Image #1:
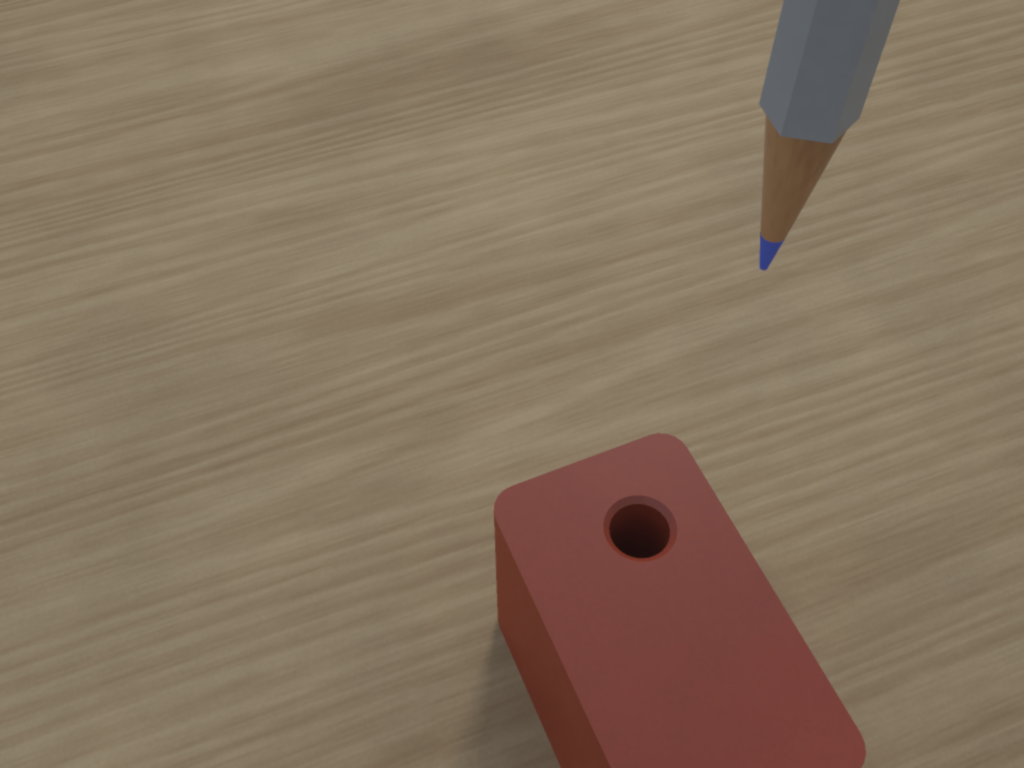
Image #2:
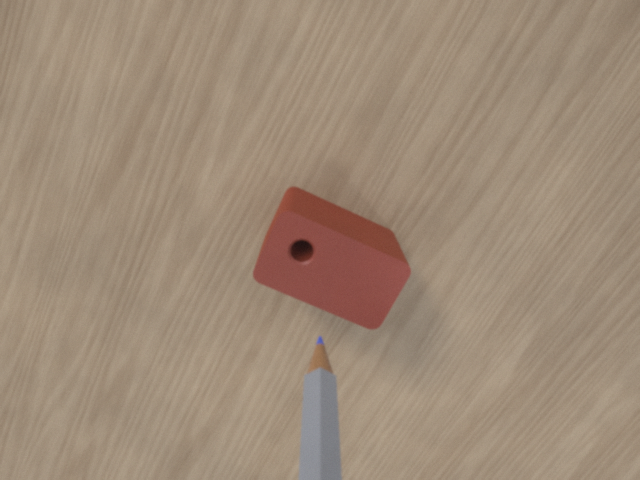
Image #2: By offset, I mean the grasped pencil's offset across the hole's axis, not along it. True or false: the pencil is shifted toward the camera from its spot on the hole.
True
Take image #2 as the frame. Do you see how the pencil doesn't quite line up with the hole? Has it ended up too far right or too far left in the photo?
It's ended up too far right.
